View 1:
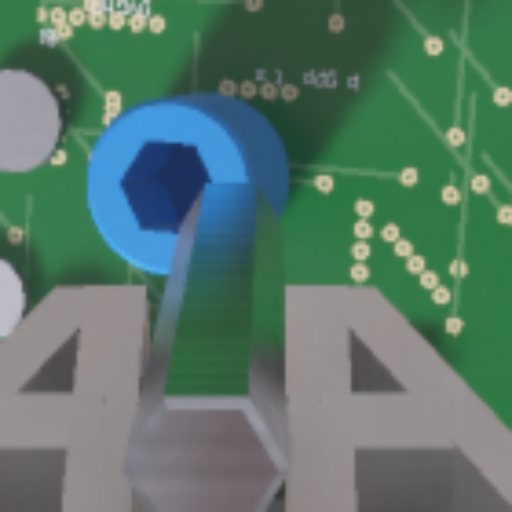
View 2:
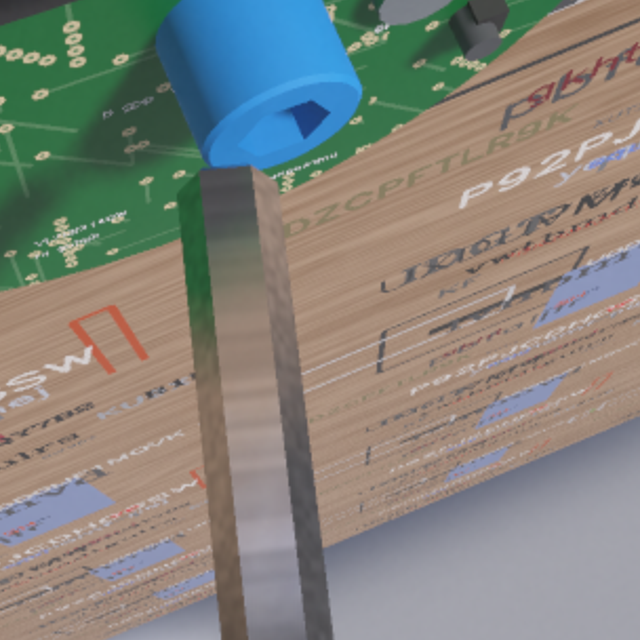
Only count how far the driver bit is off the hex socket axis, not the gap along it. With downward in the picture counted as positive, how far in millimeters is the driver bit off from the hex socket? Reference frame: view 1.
+3.8 mm
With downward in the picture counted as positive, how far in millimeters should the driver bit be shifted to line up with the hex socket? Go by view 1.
-3.8 mm
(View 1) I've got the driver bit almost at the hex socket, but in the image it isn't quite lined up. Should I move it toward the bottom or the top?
top
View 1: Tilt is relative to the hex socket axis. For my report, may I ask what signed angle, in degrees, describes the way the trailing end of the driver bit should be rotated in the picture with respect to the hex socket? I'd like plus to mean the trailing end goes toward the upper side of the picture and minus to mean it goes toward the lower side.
+8.0°
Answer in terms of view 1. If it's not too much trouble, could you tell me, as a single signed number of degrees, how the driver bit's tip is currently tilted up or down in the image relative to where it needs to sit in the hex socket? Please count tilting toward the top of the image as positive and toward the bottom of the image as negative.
+8.0°
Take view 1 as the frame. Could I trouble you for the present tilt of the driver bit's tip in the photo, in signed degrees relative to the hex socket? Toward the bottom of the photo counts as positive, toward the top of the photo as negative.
-8.0°
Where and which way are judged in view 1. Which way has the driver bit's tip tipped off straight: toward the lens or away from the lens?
Away from the lens, by 14.4°.
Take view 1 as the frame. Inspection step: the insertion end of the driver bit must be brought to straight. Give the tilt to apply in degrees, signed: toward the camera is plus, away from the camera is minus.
14.4°
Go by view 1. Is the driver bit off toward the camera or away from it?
toward
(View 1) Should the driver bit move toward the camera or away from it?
away
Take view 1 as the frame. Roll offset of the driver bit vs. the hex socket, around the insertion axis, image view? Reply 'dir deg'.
ccw 3.6
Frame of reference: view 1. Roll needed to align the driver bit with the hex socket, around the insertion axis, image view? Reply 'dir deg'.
cw 3.6
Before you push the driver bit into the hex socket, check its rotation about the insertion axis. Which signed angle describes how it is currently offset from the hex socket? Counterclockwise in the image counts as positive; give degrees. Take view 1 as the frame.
+3.6°
